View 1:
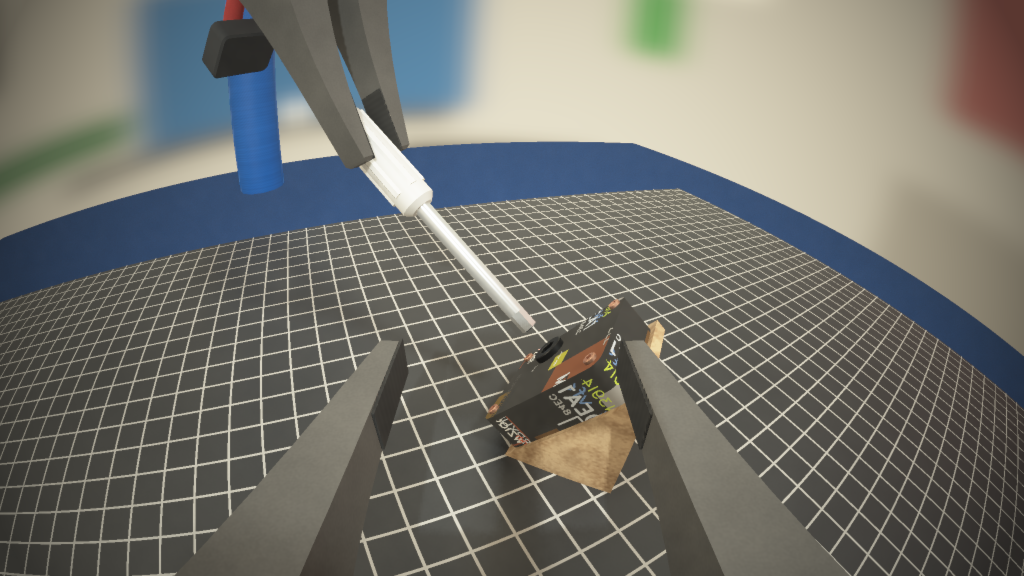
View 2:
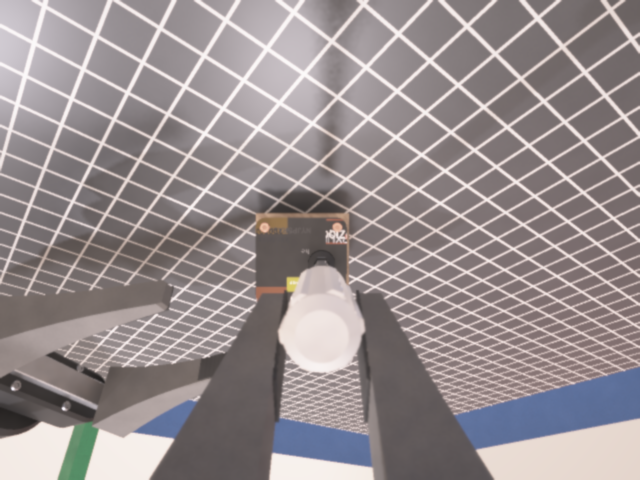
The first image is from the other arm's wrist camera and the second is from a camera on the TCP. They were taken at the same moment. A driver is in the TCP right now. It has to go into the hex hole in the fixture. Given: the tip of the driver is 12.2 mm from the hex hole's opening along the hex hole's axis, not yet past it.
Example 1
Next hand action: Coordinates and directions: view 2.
It's lined up and straight, so guide it straight in.
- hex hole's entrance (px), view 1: (546, 347)
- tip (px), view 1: (529, 328)
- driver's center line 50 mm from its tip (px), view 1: (457, 247)
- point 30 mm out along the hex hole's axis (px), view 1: (504, 300)
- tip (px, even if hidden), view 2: (321, 266)
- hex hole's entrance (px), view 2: (321, 264)
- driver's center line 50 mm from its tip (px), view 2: (321, 279)
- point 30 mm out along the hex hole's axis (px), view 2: (321, 270)
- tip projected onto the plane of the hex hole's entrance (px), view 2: (321, 264)
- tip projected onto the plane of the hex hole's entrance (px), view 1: (546, 347)

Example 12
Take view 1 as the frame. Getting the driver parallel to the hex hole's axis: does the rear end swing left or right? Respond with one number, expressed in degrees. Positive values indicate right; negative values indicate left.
0
